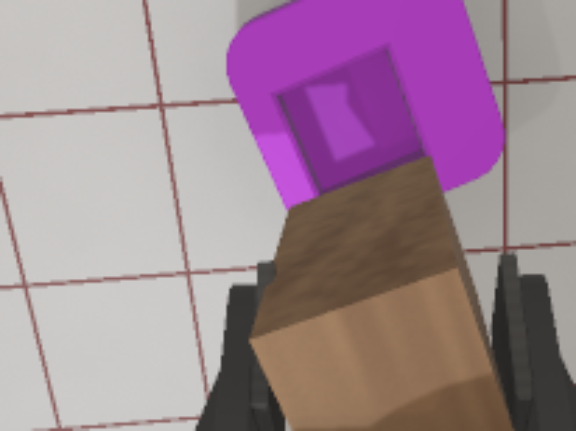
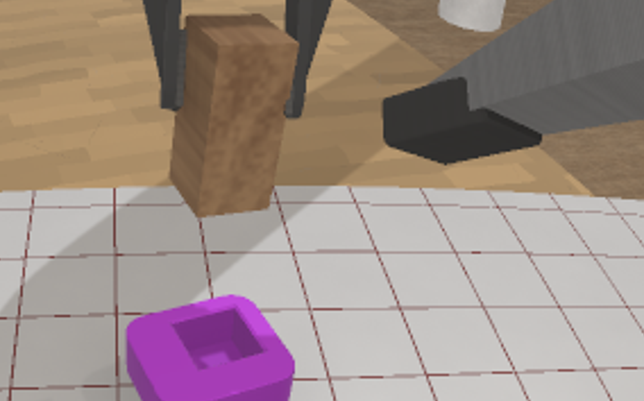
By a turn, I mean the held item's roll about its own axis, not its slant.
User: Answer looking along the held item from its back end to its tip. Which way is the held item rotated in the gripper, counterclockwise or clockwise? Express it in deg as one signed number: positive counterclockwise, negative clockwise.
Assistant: 18
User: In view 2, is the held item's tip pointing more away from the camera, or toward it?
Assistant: Away
